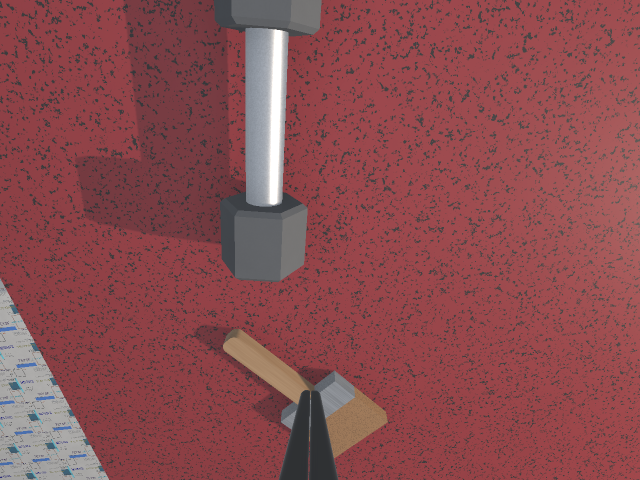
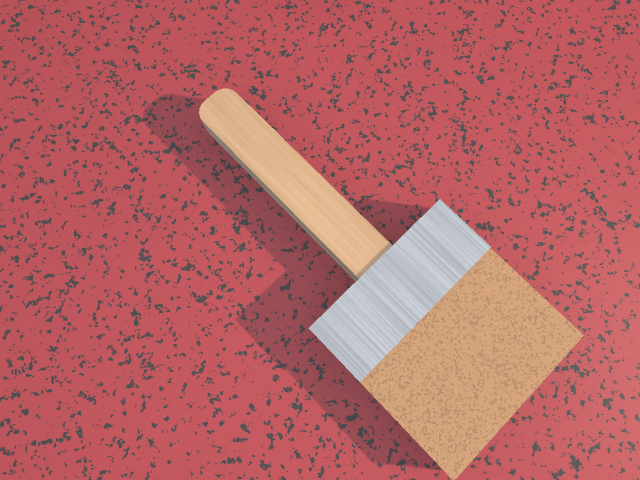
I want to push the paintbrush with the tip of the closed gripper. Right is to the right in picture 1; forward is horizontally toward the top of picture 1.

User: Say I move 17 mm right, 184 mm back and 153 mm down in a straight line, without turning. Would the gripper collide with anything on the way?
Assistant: No
